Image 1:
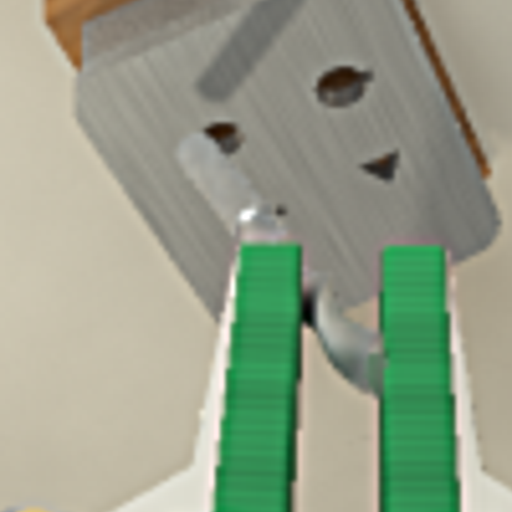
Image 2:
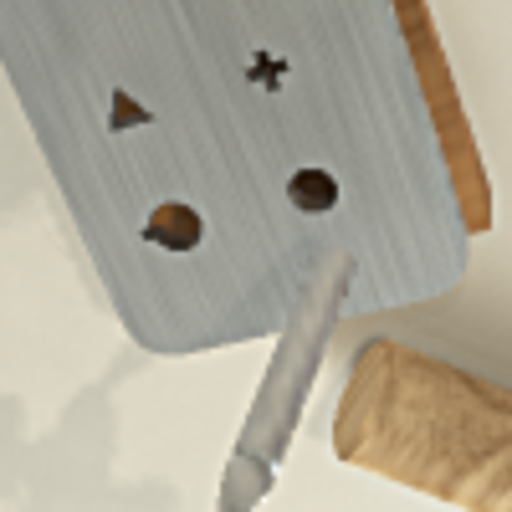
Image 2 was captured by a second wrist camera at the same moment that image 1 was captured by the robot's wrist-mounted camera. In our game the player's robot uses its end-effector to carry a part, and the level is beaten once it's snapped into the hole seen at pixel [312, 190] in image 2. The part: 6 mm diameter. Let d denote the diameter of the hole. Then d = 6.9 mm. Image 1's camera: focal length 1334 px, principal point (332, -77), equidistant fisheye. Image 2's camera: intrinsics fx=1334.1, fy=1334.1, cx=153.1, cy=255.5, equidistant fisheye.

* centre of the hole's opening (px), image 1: (220, 140)
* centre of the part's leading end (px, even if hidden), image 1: (195, 151)
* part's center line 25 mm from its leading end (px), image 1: (241, 208)
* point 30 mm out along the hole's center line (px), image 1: (244, 273)
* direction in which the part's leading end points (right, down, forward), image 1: [-0.33, -0.13, 0.93]
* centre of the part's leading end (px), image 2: (336, 257)
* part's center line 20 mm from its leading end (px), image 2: (289, 376)
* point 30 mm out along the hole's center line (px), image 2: (284, 306)
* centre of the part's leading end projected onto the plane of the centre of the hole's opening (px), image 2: (342, 227)
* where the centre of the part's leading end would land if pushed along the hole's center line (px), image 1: (190, 116)

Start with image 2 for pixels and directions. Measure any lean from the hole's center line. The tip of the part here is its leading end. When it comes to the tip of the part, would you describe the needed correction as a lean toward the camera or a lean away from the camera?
Away

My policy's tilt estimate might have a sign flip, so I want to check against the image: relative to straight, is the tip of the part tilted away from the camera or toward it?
The tip is tilted toward the camera.

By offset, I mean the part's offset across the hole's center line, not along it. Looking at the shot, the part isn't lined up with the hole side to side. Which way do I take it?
Left

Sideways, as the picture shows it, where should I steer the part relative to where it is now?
Further left

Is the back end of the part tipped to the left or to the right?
left

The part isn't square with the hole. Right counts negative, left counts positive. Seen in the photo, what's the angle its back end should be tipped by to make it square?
-7°

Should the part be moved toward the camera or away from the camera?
toward the camera

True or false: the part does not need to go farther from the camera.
True

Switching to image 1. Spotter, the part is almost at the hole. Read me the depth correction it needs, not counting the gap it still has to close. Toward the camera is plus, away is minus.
-5 mm

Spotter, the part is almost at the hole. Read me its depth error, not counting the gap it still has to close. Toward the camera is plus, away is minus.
+5 mm

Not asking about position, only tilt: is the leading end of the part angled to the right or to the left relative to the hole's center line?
left

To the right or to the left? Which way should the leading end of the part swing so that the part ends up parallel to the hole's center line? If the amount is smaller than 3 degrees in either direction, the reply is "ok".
right
